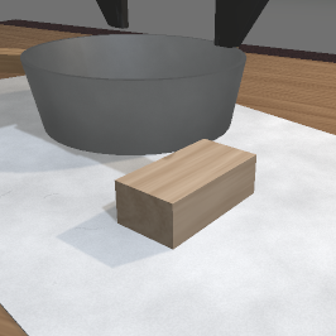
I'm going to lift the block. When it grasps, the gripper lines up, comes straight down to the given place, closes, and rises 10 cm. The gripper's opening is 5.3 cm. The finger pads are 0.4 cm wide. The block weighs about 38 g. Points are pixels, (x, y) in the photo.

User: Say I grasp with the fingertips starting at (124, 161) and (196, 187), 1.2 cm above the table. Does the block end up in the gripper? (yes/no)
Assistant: no
